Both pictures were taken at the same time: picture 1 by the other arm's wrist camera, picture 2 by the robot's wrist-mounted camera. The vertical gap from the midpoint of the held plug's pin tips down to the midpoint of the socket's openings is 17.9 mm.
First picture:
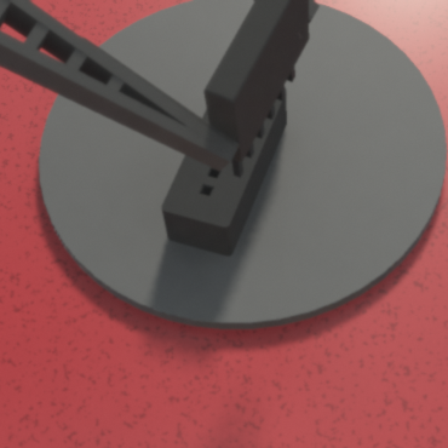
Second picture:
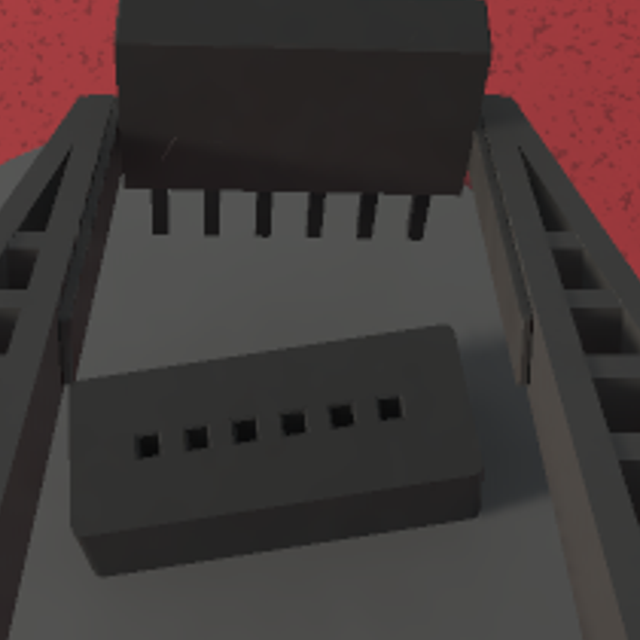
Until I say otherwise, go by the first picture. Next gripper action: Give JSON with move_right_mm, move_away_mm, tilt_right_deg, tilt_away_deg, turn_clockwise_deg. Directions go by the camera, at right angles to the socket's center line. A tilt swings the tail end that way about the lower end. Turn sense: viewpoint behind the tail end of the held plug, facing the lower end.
{"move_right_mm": -9.1, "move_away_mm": 9.0, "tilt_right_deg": 1, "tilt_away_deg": 7, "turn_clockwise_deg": -7}
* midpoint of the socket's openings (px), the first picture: (225, 147)
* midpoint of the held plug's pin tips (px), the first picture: (265, 125)
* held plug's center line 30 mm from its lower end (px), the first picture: (257, 38)
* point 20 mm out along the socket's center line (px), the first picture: (219, 89)
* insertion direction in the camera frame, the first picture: [0.06, 0.45, 0.89]
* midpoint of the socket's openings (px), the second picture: (269, 426)
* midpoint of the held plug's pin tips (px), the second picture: (288, 230)
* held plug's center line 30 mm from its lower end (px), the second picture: (302, 41)
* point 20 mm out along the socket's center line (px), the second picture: (251, 339)
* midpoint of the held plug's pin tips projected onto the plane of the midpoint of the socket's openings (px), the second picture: (300, 313)
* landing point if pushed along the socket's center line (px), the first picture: (267, 175)
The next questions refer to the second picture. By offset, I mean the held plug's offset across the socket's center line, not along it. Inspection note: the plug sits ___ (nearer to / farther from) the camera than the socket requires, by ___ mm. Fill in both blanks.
Farther from, 12 mm
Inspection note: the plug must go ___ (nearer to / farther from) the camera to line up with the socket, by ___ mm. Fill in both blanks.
Nearer to, 12 mm
